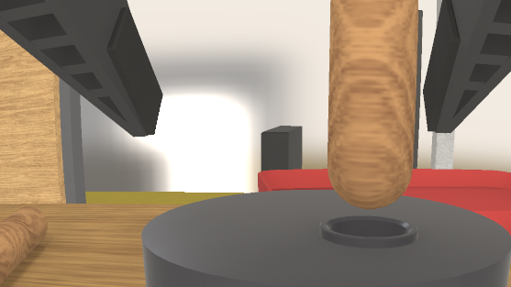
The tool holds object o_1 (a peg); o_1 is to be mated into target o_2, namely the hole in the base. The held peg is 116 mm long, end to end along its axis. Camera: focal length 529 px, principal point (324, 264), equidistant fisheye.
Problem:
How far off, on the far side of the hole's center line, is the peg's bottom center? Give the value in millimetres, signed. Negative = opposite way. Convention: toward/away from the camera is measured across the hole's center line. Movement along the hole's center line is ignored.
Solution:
-16.6
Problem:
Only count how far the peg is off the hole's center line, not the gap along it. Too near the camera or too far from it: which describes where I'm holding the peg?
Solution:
Too near the camera.
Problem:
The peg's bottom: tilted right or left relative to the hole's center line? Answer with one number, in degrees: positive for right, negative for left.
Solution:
0
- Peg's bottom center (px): (368, 207)
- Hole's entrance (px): (368, 225)
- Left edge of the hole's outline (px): (329, 224)
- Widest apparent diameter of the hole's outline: 79 px
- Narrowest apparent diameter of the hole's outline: 19 px
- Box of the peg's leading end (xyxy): [360, 205, 376, 209]
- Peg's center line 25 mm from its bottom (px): (371, 119)
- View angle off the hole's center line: 76 deg
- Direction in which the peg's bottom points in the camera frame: [-0.02, 0.95, 0.31]
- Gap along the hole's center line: 9.4 mm
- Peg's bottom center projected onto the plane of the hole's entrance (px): (367, 239)
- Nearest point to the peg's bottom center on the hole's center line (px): (370, 196)
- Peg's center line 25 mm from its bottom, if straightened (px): (371, 119)
